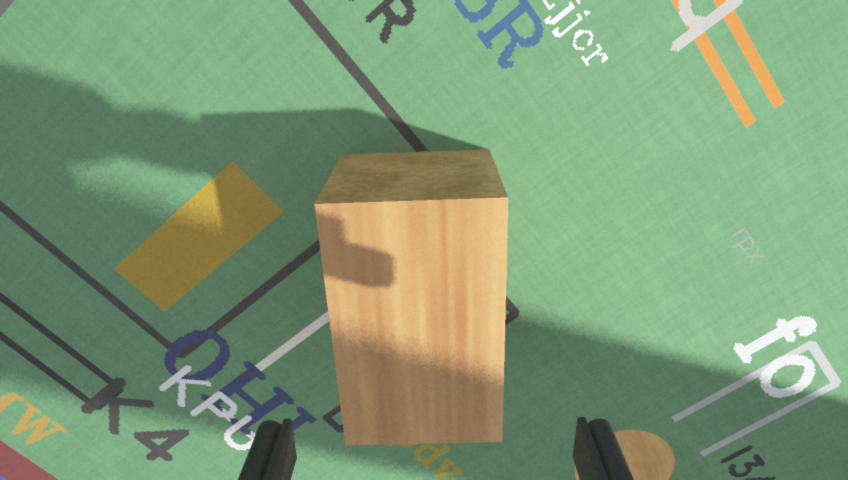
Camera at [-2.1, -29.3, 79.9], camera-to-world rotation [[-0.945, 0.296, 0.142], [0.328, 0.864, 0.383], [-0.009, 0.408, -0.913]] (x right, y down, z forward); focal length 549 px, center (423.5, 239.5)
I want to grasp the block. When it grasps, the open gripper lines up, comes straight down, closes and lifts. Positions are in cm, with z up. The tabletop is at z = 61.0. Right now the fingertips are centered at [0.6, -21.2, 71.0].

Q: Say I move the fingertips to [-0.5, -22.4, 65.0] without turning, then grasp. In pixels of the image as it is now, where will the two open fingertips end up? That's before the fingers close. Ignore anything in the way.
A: [356, 252] and [554, 250]

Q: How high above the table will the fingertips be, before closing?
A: 4.0 cm

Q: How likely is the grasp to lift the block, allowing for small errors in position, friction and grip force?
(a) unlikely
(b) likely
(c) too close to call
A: a

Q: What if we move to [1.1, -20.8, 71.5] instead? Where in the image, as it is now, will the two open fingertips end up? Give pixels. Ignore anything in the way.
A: [275, 474] and [561, 473]

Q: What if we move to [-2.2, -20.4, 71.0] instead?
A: [431, 434] and [714, 433]
